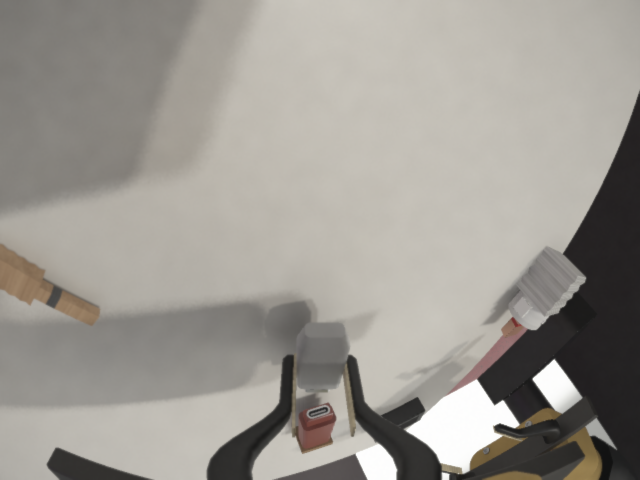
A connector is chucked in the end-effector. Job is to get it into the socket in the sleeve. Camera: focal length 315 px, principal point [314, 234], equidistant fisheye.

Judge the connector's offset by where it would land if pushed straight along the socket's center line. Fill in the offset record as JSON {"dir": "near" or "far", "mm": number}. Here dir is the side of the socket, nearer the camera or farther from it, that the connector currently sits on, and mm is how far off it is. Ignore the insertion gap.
{"dir": "near", "mm": 2.7}
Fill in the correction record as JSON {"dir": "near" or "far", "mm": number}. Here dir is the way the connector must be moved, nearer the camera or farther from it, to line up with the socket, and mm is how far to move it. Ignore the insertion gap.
{"dir": "far", "mm": 2.7}
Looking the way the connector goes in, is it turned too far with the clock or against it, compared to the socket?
With it
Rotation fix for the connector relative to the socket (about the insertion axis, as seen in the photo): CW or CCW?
CCW
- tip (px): [317, 389]
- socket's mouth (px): [318, 411]
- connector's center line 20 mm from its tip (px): [320, 363]
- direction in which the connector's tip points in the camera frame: [-0.04, 0.76, 0.65]
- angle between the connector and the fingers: 71°
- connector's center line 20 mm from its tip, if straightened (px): [320, 362]
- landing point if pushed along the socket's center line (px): [313, 417]
